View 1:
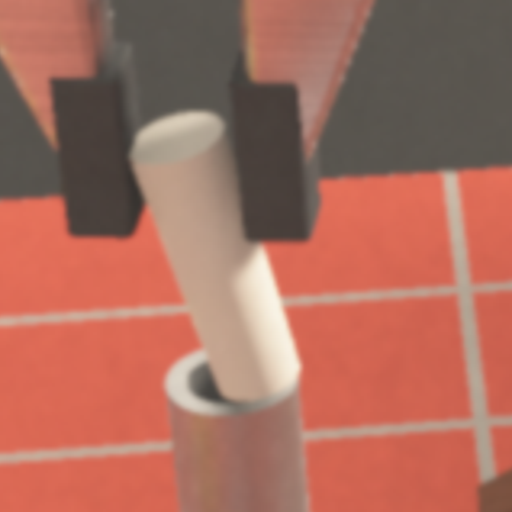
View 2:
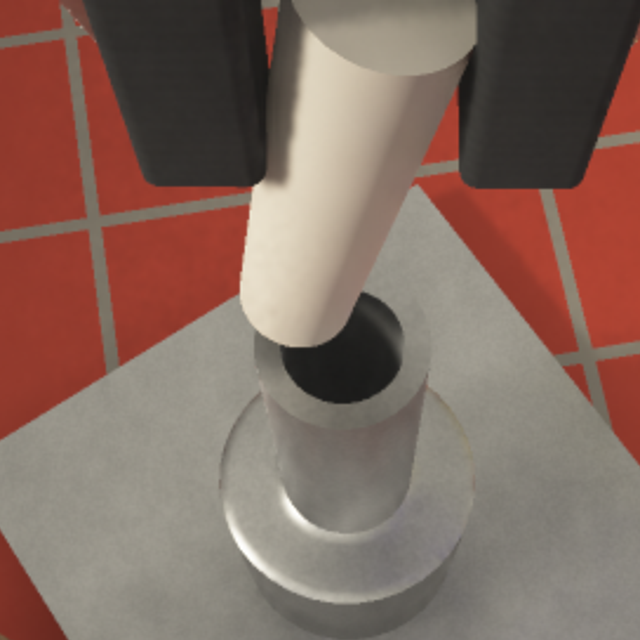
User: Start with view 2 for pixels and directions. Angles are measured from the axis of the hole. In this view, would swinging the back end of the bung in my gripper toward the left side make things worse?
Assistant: No
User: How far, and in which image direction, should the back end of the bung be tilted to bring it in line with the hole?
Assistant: 12° to the left
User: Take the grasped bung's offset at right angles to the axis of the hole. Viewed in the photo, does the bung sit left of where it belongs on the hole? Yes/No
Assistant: Yes
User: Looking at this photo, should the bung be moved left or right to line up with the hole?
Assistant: It should be moved right.
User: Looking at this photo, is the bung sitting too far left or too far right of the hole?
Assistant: It's sitting too far left.
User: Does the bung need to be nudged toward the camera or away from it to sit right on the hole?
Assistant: Toward it
